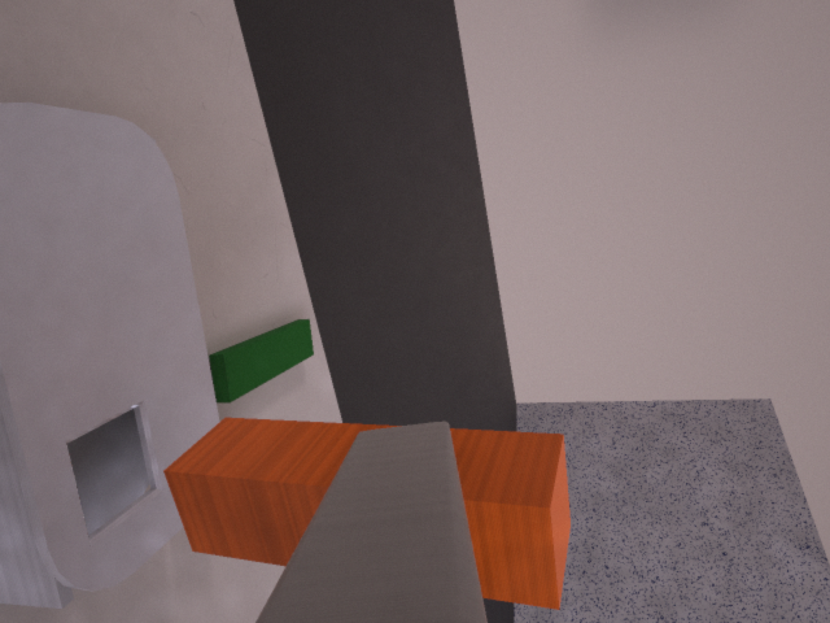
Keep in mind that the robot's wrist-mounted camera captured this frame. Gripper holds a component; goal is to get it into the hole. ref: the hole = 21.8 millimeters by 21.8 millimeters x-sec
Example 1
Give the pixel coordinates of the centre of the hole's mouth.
(119,468)
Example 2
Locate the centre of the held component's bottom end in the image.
(209,481)
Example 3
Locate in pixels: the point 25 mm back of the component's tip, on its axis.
(305,491)
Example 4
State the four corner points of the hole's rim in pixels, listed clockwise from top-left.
(70,443), (142,405), (159,488), (93,540)
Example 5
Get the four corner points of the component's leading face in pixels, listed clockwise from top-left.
(163,471), (225,417), (247,490), (192,551)
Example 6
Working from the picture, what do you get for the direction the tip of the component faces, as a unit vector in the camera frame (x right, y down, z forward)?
[-0.93, 0.02, 0.37]
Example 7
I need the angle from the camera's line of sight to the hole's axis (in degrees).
49
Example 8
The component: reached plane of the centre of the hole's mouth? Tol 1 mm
no
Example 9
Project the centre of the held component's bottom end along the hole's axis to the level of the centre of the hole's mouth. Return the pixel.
(136,480)
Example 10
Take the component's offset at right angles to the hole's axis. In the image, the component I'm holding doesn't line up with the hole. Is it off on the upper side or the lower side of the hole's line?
lower
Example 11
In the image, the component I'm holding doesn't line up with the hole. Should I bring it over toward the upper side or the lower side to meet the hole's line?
upper
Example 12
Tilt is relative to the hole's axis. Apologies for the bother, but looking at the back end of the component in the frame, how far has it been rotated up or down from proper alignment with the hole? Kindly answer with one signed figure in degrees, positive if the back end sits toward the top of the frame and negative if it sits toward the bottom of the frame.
-4°
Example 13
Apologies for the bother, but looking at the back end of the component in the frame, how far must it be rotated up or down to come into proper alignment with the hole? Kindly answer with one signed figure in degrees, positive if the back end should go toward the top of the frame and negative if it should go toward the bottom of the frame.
+4°
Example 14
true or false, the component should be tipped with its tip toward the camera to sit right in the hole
true
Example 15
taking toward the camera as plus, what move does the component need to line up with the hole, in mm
+6.0 mm
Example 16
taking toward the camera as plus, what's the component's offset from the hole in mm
-6.0 mm
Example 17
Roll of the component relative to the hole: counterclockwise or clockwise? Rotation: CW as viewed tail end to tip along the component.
counterclockwise
